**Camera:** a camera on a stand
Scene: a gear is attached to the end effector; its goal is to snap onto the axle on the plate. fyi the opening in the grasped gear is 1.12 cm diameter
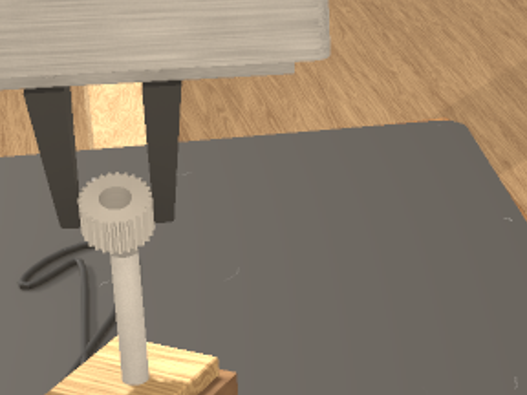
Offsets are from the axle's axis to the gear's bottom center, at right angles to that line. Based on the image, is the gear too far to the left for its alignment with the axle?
Yes

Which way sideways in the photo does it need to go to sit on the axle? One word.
right

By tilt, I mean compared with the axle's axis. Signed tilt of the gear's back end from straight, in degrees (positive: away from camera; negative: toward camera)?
-22°

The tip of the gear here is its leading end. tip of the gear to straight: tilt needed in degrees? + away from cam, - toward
-22°

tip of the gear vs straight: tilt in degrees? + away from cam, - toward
+22°
